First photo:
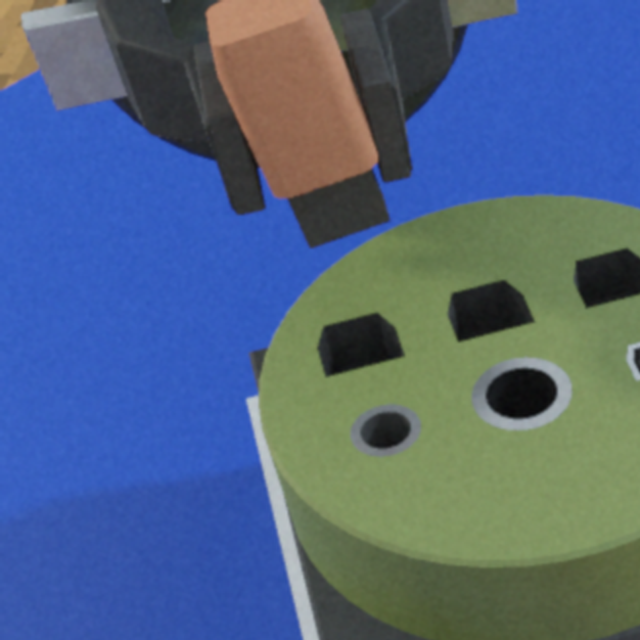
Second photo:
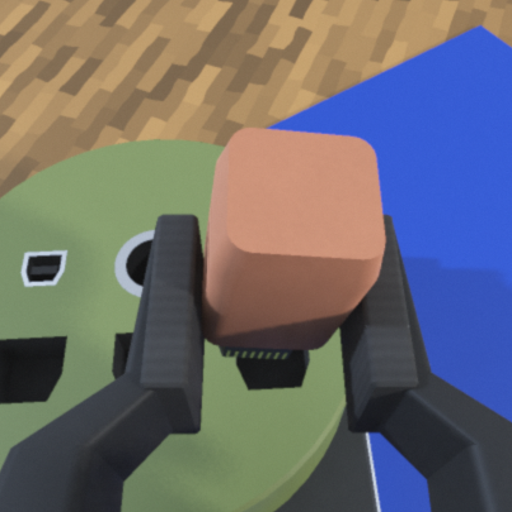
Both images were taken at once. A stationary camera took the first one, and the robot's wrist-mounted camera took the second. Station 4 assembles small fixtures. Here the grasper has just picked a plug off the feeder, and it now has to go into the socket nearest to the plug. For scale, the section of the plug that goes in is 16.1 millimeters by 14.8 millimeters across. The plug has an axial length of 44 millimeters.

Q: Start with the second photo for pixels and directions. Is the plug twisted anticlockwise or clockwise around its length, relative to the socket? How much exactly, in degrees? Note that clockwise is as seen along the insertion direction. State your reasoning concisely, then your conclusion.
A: Across its bottom, its midline runs from [209, 315] to [298, 320]
Matched to the socket, that would run from [209, 317] to [298, 318]
So it's rolled about 3° clockwise
=> 3 degrees clockwise

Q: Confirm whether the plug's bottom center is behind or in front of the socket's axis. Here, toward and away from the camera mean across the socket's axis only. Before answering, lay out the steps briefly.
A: The second photo: bottom at [254, 318], socket at [272, 356]
The first photo: bottom at [345, 215], socket at [358, 342]
Let g be the gap along the axis, d the offset away from the second photo's camera, and s the offset to the right in the second photo
s ≈ -3.5 mm
In the second photo it looks 6.6 mm out along the axis: 0.38 g + 0.93 d + 0.03 s = 6.6
In the first photo it looks 24.0 mm out along the axis: 0.74 g - 0.67 d + 0.01 s = 24.0
Solving: g = 28.5 mm, d = -4.4 mm
=> In front

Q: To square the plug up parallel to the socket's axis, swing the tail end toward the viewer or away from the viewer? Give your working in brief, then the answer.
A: If it were straight, the plug would be seen about 26° from end-on
It's seen about 21° from end-on
Its tail end leans 26 - 21 = 5° toward the viewer, so its bottom points away from the viewer
=> Away

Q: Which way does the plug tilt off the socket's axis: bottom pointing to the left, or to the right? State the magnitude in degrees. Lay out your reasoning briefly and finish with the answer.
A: Bottom at [254, 318]
30 mm back along its center line: [284, 243]
If it were straight, that would be at [252, 222]
The difference has a component of 32.6 px to the right
At about 7.34 px/mm, that's 32.6 / 7.34 = 4.4 mm
Its tail end leans asin(4.4 / 30) = 8° that way, so its bottom points to the left
=> 8 degrees left
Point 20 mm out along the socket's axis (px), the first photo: [339, 267]
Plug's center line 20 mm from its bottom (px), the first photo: [308, 127]
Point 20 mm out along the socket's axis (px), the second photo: [273, 316]
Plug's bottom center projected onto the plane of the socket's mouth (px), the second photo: [256, 375]
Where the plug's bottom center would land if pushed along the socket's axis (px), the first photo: [371, 324]

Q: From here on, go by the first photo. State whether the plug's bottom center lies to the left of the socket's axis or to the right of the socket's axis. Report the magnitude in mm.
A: 3.6 mm right

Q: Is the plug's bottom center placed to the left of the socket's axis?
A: No
